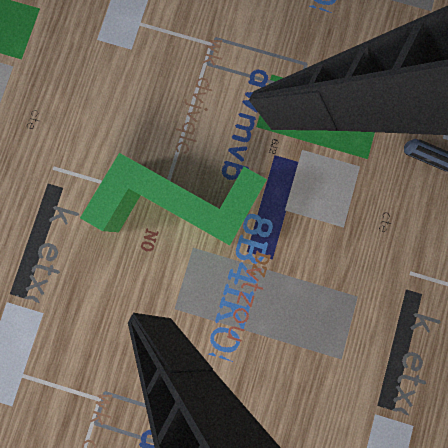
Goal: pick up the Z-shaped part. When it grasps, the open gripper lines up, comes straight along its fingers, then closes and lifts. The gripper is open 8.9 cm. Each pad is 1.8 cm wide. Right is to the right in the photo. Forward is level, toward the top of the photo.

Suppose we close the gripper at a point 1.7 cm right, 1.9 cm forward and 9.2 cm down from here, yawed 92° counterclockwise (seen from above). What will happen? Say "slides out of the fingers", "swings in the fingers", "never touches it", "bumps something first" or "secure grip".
secure grip
